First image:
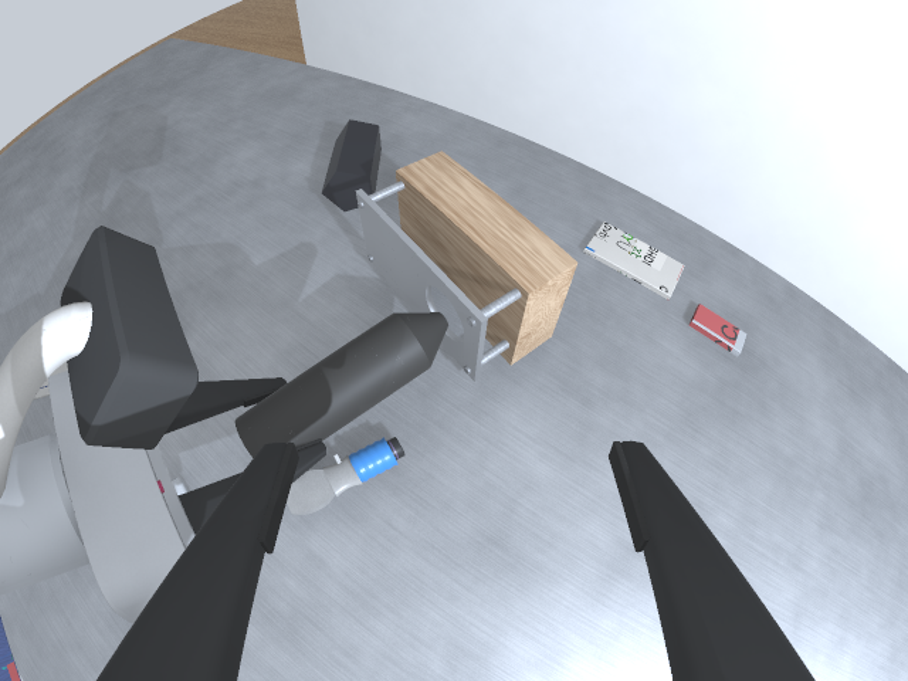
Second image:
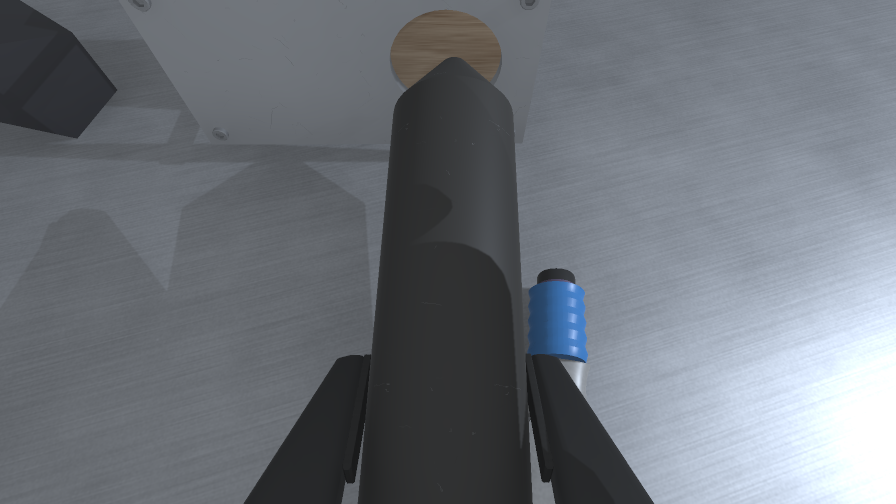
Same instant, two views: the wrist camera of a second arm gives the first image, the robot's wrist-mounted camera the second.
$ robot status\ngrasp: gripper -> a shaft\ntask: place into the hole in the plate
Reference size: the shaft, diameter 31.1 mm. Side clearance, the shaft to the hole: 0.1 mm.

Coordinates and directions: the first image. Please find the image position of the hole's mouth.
(444, 314)
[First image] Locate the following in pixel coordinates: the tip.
(444, 319)
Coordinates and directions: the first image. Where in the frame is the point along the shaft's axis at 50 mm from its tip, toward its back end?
(355, 377)
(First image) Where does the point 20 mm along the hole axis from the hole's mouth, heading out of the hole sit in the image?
(409, 335)
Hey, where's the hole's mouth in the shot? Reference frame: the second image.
(445, 64)
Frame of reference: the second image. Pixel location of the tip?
(454, 68)
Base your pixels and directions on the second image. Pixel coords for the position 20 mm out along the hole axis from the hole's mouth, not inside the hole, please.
(445, 114)
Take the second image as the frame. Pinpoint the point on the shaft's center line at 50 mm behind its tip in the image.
(450, 228)
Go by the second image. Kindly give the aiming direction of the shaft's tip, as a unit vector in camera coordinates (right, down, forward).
[0.02, -0.91, 0.40]
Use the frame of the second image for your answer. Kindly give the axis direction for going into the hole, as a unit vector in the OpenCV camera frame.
[0.00, -0.86, 0.51]
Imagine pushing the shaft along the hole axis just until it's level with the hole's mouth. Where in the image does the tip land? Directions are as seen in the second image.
(454, 63)
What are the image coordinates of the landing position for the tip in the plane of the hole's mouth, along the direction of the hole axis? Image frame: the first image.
(447, 317)
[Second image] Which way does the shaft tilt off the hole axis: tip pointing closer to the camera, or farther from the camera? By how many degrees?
Closer, 6.6°
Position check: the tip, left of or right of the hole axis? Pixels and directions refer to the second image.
Right
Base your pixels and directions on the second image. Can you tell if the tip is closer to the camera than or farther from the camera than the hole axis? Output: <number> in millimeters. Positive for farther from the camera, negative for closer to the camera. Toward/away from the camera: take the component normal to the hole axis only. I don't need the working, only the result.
-0.3
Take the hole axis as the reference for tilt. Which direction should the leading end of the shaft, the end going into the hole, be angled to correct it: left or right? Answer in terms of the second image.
left
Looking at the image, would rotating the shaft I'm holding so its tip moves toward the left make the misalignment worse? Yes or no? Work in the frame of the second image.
No
